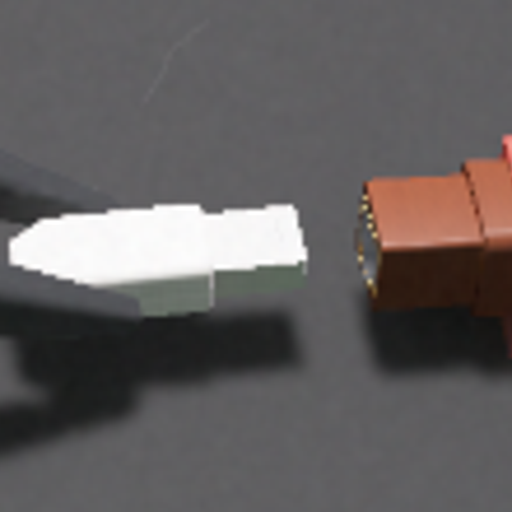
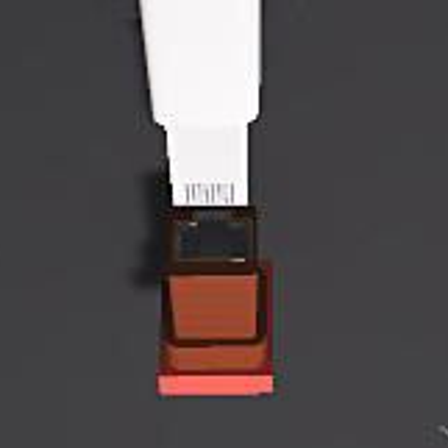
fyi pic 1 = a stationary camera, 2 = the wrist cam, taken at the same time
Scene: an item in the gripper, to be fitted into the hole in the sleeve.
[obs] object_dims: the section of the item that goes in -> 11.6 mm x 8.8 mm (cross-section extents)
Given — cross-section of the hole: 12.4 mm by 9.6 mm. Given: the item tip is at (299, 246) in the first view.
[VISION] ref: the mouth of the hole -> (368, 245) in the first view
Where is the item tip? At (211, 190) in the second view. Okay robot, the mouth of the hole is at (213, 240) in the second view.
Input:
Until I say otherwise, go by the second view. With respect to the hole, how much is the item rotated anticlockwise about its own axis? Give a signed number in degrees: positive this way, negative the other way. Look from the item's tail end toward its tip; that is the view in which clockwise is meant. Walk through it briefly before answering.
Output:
Across its tip, its midline runs from (175, 190) to (247, 189)
Matched to the hole, that would run from (175, 191) to (247, 188)
So it's rolled about 1° clockwise
Answer: -1

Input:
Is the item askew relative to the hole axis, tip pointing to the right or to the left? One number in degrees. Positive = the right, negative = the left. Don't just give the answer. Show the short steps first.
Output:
Tip at (211, 190)
20 mm back along its center line: (204, 63)
If it were straight, that would be at (206, 68)
The difference has a component of 2.0 px to the left
At about 7.29 px/mm, that's 2.0 / 7.29 = 0.3 mm
Its tail end leans asin(0.3 / 20) = 1° that way, so its tip points to the right
Answer: 1

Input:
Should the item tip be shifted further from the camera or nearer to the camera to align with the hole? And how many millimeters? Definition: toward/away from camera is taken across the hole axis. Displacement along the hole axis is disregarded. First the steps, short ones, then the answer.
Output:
The second view: tip at (211, 190), hole at (213, 240)
The first view: tip at (299, 246), hole at (368, 245)
Let g be the gap along the axis, d the offset away from the second view's camera, and s the offset to the right in the second view
s ≈ 0.0 mm
In the second view it looks 7.2 mm out along the axis: 0.69 g + 0.72 d = 7.2
In the first view it looks 10.8 mm out along the axis: 0.98 g + 0.14 d + 0.14 s = 10.8
Solving: g = 11.1 mm, d = -0.7 mm
Answer: Further, 0.7 mm
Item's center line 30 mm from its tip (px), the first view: (110, 266)
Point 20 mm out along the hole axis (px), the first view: (243, 253)
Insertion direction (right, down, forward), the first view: [0.99, -0.06, 0.12]
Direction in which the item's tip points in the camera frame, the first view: [0.99, -0.11, 0.09]
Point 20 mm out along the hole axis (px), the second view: (209, 137)
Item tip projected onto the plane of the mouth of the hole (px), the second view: (213, 243)
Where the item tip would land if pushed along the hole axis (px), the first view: (369, 242)
